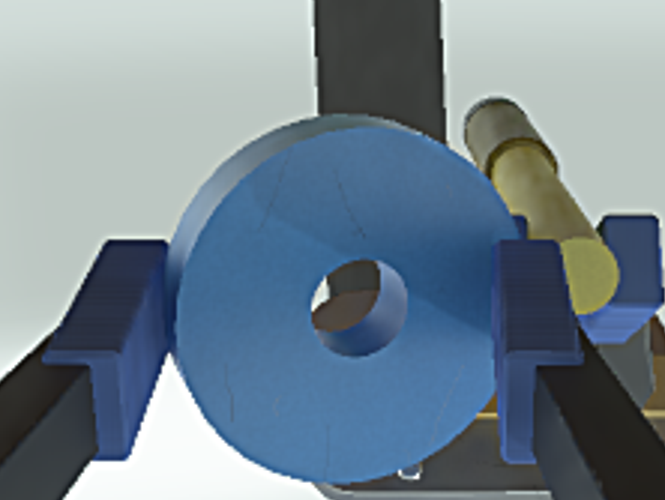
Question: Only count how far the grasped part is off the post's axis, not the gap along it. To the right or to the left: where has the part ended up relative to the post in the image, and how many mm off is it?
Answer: To the left, 30 mm
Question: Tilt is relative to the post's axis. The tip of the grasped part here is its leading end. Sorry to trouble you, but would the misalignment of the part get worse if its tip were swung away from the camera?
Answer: No
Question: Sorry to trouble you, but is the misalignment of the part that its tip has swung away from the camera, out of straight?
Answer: No
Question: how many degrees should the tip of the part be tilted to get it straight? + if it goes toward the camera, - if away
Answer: -5°
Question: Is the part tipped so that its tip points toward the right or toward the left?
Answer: Its tip points toward the left.
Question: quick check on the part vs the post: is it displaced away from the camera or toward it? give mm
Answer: toward the camera, 9 mm
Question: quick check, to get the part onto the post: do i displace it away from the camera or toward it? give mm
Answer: away from the camera, 9 mm
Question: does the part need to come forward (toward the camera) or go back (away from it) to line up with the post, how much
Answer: back, 9 mm
